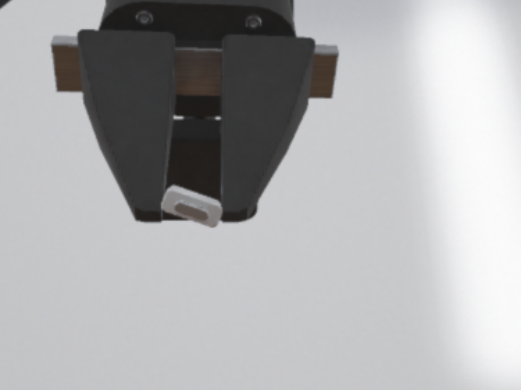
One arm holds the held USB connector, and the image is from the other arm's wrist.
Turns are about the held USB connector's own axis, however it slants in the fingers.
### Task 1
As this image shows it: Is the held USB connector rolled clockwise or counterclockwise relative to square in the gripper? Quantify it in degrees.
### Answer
Clockwise, 19°
